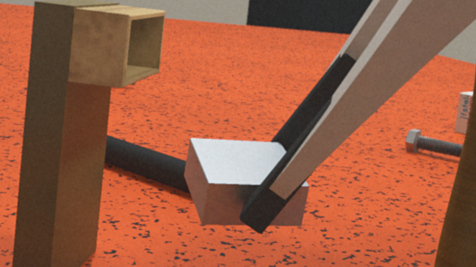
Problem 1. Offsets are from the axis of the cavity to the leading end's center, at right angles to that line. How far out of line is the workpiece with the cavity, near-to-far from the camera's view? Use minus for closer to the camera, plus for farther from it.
-3.7 mm
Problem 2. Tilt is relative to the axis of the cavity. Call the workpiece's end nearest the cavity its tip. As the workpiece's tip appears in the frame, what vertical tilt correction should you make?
Tip tilted up
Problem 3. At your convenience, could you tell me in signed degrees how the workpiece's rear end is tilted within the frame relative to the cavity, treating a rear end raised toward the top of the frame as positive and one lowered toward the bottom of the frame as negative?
+4°
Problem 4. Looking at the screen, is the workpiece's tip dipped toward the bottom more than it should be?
Yes
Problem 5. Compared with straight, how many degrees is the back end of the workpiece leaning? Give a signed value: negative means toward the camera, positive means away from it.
+24°
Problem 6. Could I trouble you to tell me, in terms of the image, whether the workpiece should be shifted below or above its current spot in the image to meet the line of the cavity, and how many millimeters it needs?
Above, 33.8 mm
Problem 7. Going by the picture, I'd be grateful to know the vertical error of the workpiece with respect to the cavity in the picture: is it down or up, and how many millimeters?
Down, 33.8 mm
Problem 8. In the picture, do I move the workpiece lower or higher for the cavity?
Move it higher in the picture.
